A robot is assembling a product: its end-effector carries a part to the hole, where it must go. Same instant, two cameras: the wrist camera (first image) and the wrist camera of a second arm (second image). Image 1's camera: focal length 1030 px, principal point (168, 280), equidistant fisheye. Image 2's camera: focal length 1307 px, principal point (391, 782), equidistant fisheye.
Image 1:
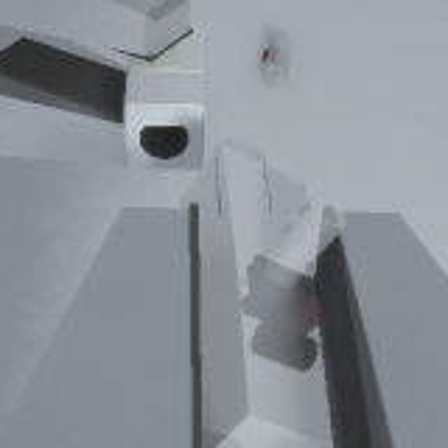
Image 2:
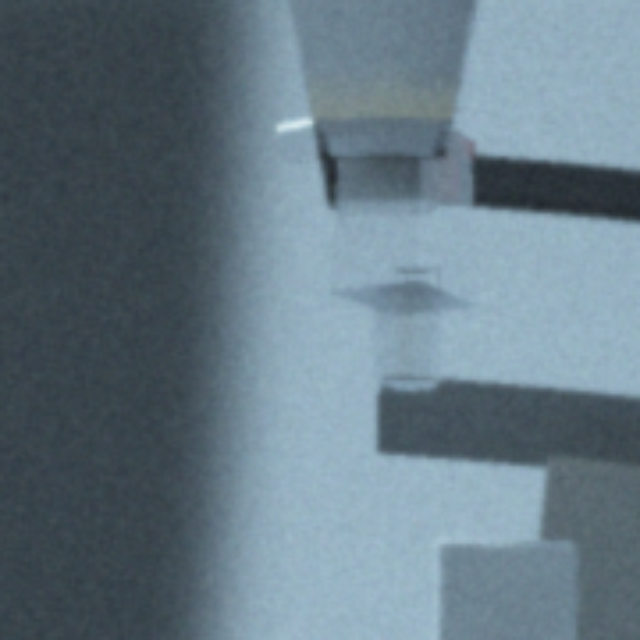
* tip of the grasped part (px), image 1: (237, 151)
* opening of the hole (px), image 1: (164, 138)
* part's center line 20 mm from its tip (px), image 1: (252, 267)
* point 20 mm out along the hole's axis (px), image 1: (161, 237)
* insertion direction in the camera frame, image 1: [0.01, -0.68, 0.74]
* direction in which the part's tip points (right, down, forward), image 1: [-0.02, -0.68, 0.73]
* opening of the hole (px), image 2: (502, 540)
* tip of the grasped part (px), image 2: (404, 385)
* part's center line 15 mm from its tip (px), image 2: (406, 217)
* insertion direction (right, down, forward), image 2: [0.00, 0.98, 0.17]
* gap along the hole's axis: 13.3 mm
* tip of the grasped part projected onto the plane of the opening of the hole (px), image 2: (404, 541)
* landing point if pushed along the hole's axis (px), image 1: (233, 91)
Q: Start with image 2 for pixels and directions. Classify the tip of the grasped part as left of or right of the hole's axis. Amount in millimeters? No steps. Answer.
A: 8.0 mm left
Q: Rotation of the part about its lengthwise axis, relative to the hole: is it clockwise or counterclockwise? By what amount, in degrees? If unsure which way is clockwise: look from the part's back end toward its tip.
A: 30° clockwise
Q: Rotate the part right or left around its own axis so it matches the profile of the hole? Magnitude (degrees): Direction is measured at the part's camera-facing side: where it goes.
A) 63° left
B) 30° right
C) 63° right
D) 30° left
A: B
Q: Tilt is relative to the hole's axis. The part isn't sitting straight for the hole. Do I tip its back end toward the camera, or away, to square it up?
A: Toward
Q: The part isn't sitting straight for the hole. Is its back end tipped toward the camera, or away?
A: Away
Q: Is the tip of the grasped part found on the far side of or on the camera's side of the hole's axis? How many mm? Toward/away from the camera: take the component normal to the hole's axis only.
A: 8.4 mm to the far side
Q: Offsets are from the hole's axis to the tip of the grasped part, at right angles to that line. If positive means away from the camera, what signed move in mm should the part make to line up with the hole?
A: -8.4 mm
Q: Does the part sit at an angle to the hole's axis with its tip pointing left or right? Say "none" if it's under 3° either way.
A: none
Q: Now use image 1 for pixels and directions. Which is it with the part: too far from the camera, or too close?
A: Too close to the camera, 7.2 mm.
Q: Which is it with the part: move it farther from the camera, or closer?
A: Move it farther from the camera, 7.2 mm.
